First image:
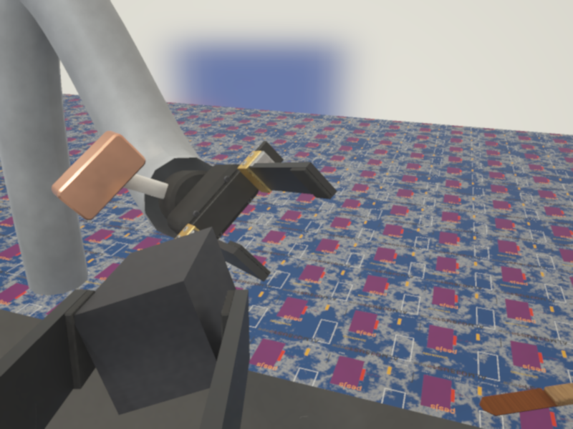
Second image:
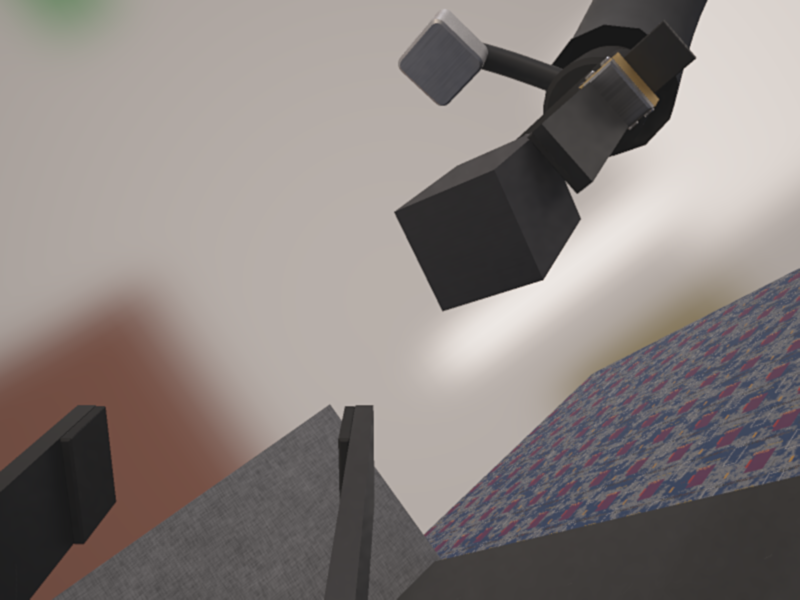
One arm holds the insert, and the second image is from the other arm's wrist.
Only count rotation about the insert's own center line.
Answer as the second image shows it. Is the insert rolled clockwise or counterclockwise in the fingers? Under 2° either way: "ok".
Clockwise
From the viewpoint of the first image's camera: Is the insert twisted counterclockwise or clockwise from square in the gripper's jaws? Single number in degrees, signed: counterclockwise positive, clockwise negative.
18
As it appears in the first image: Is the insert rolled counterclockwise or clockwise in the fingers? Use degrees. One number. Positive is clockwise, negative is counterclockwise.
-18
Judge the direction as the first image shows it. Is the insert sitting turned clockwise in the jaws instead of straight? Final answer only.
No
